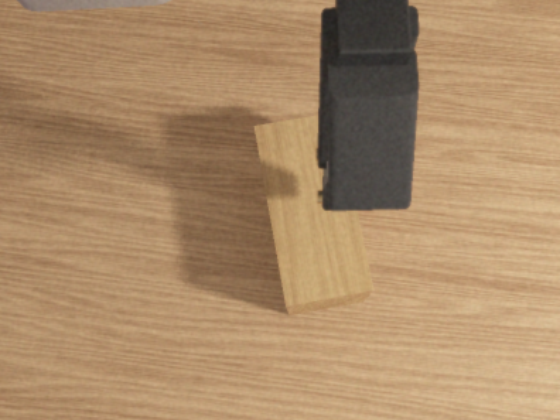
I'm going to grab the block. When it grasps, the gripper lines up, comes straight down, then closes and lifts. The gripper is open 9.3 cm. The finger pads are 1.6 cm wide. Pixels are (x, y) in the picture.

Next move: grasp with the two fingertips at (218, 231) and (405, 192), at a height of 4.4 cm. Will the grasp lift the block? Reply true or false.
true
